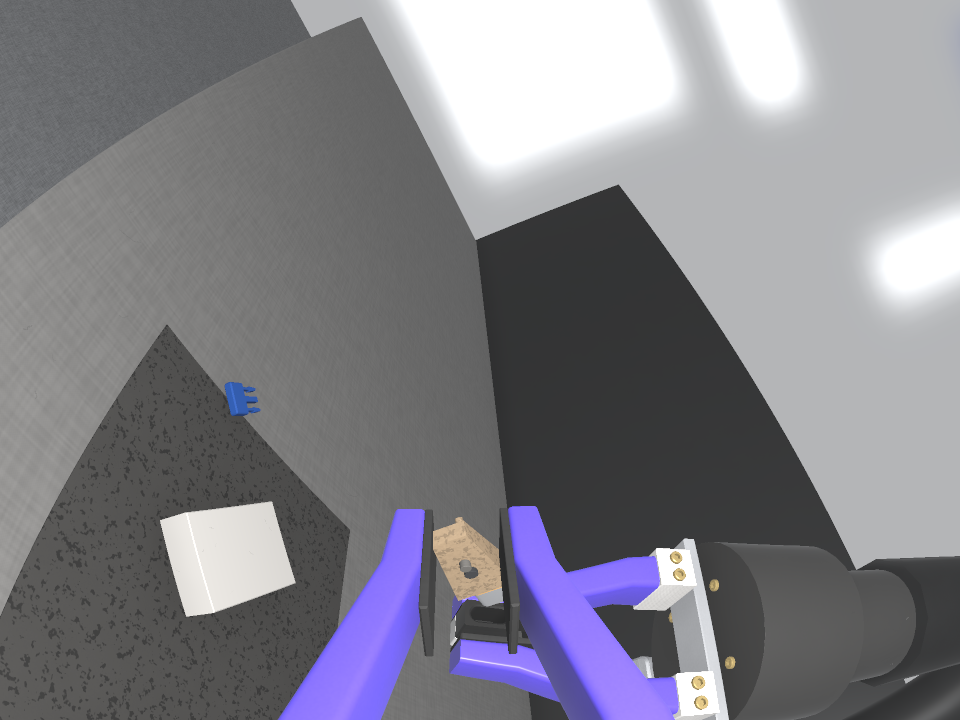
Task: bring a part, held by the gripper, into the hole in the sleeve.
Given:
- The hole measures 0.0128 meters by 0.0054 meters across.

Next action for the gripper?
Swing the part's back end 35° right and 3° toward the bottom of the picture, pivoting on its tip. Twist it 11° clockwise, as seen from its back end. Move the part 2.1 mm toward the bottom of the picture. Then guide it straight in.
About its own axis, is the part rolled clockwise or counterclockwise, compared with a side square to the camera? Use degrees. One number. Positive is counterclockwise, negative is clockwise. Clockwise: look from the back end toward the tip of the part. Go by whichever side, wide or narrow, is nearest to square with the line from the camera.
-23
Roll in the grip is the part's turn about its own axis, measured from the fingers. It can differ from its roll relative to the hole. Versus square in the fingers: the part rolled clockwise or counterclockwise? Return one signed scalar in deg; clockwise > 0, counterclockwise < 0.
-7
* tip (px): [498, 597]
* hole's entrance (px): [489, 614]
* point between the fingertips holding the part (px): [466, 534]
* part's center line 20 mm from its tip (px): [476, 569]
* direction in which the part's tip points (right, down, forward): [0.34, 0.74, 0.59]
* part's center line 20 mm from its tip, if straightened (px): [517, 572]
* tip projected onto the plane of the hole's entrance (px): [490, 608]
